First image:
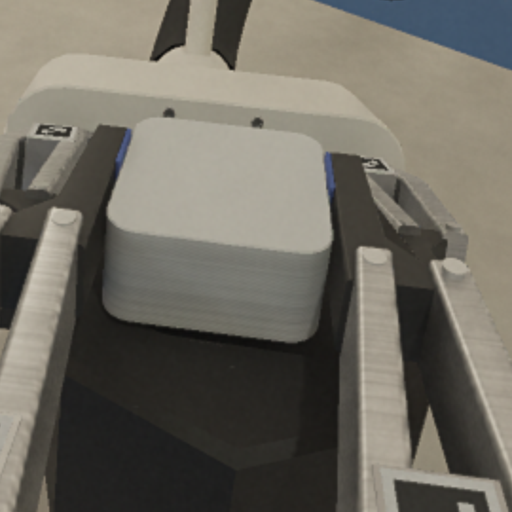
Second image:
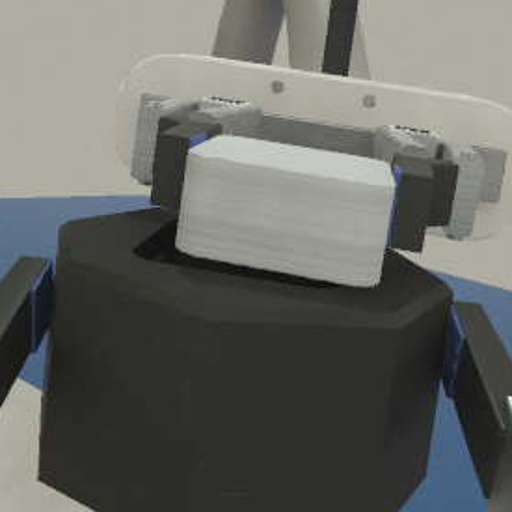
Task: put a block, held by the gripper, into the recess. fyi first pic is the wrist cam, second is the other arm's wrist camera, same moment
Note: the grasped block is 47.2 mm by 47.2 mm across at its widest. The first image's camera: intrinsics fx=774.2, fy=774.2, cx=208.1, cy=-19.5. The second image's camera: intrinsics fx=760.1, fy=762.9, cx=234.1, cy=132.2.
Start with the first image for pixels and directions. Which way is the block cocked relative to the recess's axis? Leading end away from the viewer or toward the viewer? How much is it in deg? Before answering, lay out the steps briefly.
If it were straight, the block would be seen about 50° from end-on
It's seen about 51° from end-on
Its tail end leans 51 - 50 = 1° away from the viewer, so its leading end points toward the viewer
=> 1° toward

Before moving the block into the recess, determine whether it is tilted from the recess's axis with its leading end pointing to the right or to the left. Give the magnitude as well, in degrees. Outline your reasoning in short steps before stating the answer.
Leading end at [215, 258]
20 mm back along its center line: [223, 186]
If it were straight, that would be at [225, 187]
The difference has a component of 2.1 px to the left
At about 4.38 px/mm, that's 2.1 / 4.38 = 0.5 mm
Its tail end leans asin(0.5 / 20) = 1° that way, so its leading end points to the right
=> 1° right
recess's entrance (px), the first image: [250, 267]
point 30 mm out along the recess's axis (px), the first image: [267, 159]
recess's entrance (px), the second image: [246, 249]
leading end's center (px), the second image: [282, 246]
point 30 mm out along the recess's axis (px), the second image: [261, 130]
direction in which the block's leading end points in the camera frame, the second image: [-0.14, 0.98, 0.11]
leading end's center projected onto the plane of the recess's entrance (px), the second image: [281, 254]
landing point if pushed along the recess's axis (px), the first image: [214, 264]
